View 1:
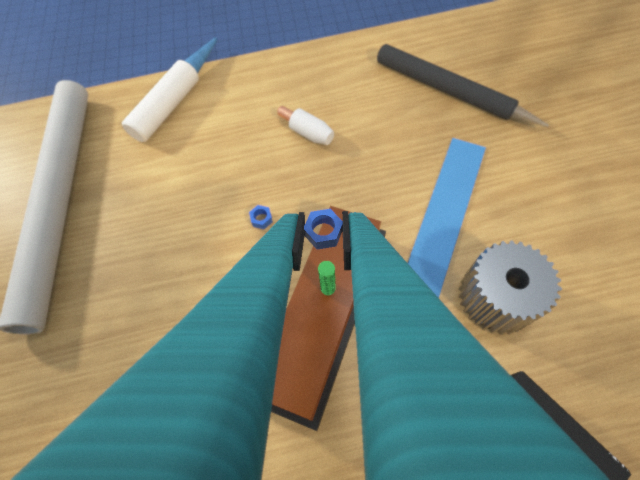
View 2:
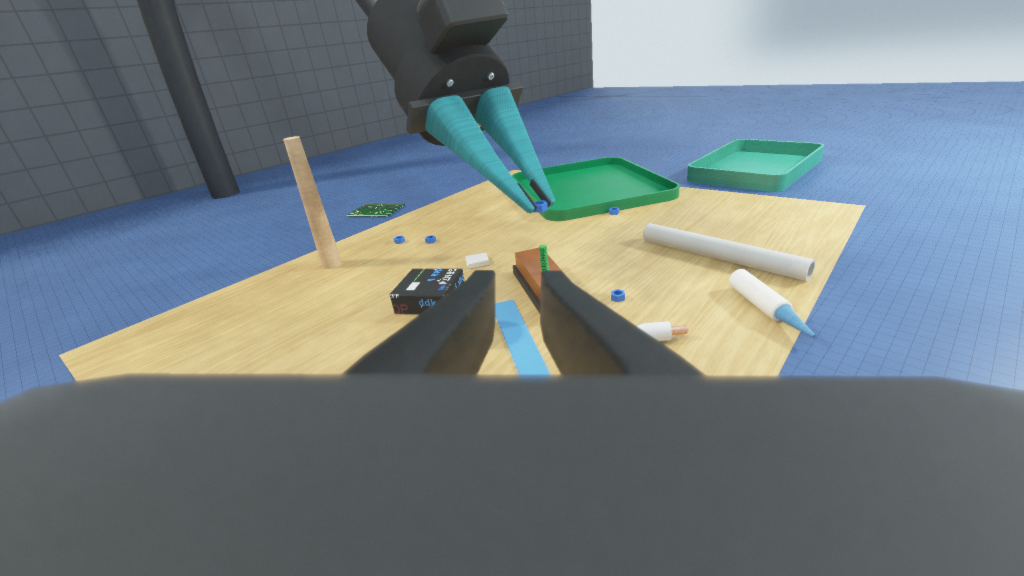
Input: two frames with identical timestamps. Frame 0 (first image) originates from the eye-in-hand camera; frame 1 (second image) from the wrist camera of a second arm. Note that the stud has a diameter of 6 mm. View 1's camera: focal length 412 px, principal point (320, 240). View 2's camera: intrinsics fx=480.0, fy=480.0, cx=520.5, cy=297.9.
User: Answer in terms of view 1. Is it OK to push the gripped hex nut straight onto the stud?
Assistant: Yes. It's lined up and straight, so slide it straight on.
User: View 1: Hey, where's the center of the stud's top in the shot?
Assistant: (326, 268)
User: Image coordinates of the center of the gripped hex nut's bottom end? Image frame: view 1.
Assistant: (323, 233)
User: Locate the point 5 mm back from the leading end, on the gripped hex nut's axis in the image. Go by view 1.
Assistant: (323, 225)
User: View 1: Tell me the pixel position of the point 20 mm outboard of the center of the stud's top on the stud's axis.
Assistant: (324, 243)
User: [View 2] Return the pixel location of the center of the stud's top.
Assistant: (542, 245)
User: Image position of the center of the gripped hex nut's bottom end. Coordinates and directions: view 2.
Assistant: (539, 210)
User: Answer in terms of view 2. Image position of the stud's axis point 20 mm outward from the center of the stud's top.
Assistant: (540, 219)
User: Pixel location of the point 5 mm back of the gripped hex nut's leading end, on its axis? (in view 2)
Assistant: (539, 203)
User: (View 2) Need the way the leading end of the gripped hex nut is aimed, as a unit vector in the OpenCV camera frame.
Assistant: [0.10, 0.87, 0.48]
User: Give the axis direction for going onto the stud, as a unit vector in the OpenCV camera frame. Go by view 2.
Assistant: [0.10, 0.87, 0.48]
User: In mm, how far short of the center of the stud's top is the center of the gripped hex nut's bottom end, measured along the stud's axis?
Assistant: 26 mm
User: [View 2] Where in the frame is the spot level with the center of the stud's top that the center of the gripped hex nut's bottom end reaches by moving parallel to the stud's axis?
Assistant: (543, 245)
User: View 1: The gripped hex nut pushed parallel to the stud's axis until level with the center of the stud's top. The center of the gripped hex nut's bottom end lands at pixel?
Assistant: (326, 267)
